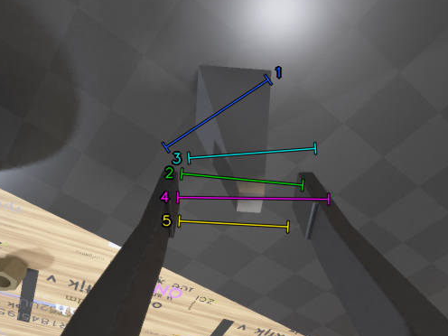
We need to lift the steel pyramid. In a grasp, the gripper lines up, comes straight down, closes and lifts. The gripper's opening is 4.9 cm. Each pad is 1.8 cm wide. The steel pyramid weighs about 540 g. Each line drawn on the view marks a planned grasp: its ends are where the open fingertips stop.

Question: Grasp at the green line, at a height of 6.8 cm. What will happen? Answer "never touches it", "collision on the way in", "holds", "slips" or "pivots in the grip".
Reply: holds
